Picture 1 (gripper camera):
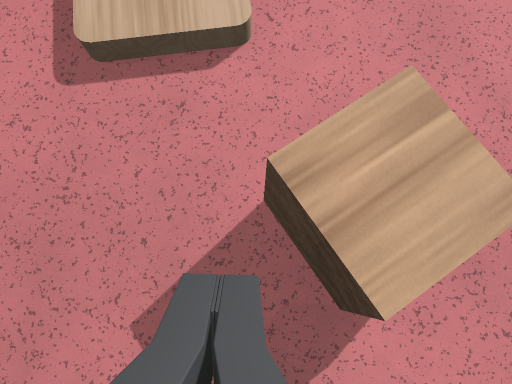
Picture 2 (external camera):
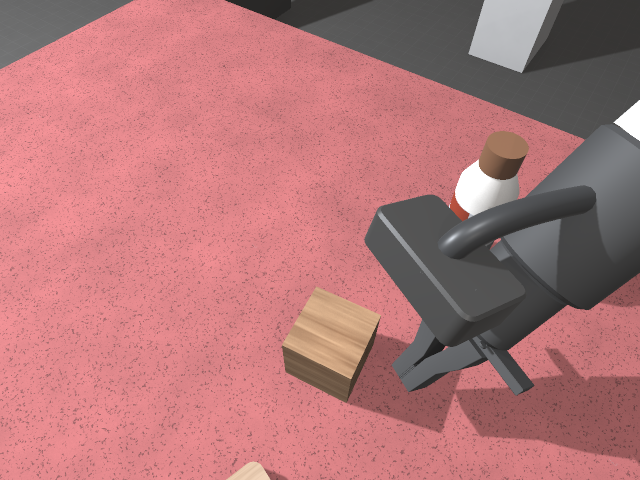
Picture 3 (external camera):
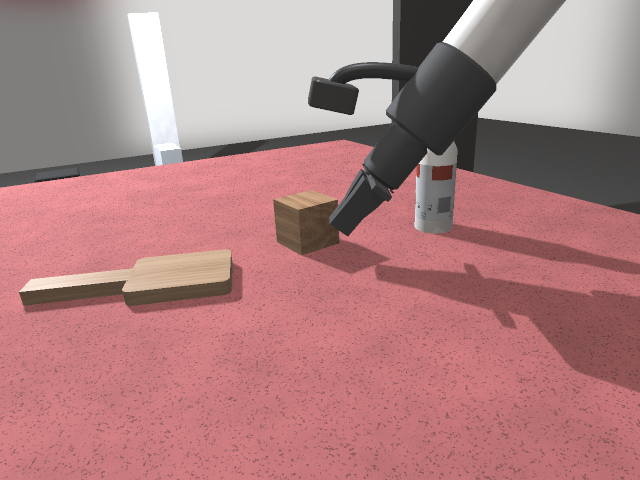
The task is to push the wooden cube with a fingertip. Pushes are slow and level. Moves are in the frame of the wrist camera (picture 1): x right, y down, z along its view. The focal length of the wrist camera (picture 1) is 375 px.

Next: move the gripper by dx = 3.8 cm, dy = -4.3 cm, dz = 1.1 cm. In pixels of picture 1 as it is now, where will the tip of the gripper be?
(341, 162)

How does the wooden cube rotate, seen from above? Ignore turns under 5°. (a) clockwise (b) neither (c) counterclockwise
a

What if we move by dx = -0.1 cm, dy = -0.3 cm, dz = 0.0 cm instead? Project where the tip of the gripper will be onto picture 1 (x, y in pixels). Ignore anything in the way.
(217, 295)

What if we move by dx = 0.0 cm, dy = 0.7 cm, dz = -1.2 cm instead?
(216, 345)
